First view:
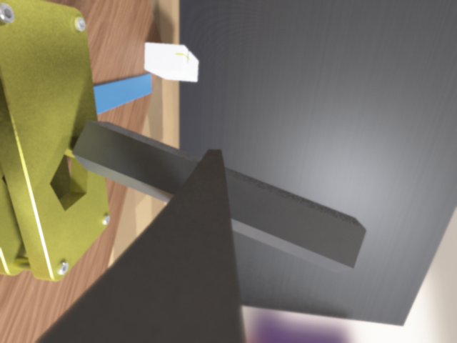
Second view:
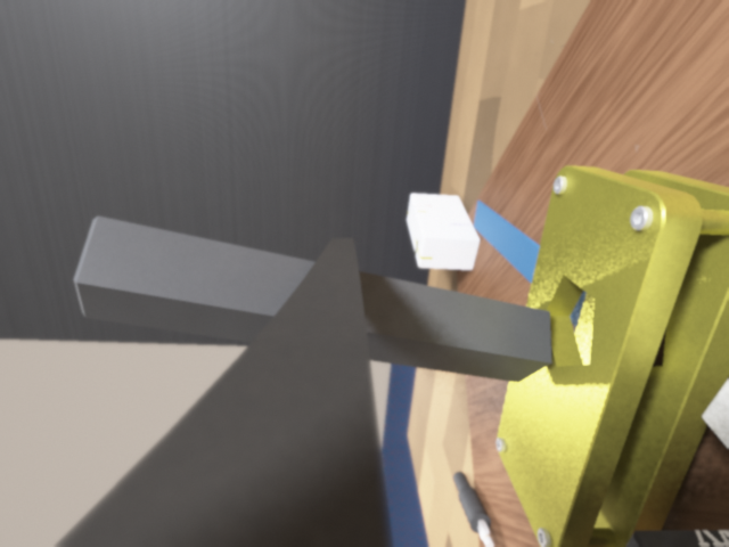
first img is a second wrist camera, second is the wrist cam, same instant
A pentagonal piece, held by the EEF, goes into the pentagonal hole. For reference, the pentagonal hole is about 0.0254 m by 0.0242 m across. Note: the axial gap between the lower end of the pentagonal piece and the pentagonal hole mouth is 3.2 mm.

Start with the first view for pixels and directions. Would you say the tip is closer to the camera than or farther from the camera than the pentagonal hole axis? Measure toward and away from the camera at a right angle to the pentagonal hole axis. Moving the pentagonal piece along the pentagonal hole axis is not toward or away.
farther

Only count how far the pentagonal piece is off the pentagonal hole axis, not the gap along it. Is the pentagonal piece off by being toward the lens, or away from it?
Away from the lens, 5.3 mm.

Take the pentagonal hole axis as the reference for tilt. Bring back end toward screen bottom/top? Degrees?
Toward screen top, 16°

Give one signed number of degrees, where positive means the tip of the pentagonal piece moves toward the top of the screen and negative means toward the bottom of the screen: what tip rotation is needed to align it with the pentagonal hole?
-16

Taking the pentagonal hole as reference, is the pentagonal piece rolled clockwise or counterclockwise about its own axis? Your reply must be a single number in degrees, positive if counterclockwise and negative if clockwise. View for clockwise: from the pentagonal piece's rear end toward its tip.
22

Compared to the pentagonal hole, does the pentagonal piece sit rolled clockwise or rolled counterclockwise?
counterclockwise

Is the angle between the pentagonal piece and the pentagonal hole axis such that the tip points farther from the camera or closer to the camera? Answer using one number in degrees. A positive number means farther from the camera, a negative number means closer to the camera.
2

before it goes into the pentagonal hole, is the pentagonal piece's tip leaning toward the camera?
no

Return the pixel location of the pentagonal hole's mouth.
(72, 179)

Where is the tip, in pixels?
(91, 142)

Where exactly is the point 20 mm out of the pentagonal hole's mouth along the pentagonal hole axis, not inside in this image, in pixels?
(119, 184)

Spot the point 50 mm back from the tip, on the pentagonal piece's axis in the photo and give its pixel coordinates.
(196, 184)

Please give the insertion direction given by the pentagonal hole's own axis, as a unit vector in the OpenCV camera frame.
[-0.99, -0.10, 0.06]

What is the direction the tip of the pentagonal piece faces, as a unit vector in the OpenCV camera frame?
[-0.93, -0.36, 0.10]

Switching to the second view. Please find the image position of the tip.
(529, 342)

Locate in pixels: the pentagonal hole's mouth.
(568, 323)

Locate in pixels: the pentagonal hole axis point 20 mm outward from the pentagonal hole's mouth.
(494, 321)

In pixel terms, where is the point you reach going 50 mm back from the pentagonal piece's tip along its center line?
(372, 313)

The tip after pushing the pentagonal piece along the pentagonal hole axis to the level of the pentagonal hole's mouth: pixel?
(539, 342)

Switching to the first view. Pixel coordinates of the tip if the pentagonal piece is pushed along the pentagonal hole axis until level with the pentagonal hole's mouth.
(83, 141)

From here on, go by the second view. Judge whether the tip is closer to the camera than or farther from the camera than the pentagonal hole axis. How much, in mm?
farther, 16.2 mm

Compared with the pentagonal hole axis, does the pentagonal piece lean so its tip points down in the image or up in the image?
down
